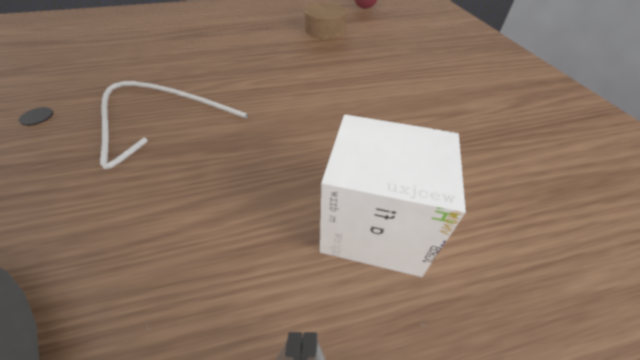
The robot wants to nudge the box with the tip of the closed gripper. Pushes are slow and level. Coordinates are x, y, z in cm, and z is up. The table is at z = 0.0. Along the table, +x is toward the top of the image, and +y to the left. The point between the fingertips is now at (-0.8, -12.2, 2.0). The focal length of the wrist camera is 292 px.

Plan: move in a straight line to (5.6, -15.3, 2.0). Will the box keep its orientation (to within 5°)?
No
